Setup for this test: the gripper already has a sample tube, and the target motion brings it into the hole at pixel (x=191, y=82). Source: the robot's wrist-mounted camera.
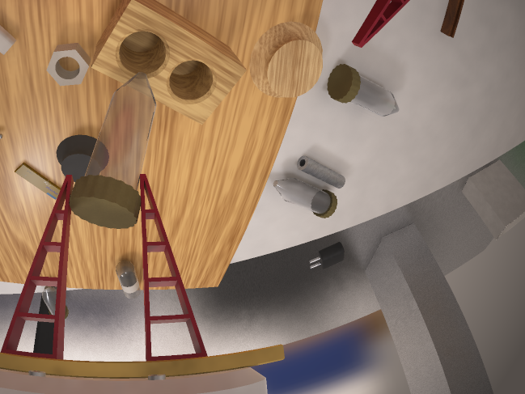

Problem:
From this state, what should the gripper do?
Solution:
Tilt the sample tube's tail end 17 degrees right and 12 degrees closer to the camera, pivoting on its tip. Move the sample tube 27.7 mm right and 14.0 mm farther from the camera. Then slide it straight in.
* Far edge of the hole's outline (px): [195, 100]
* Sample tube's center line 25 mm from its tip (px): [132, 107]
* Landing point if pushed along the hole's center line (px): [141, 72]
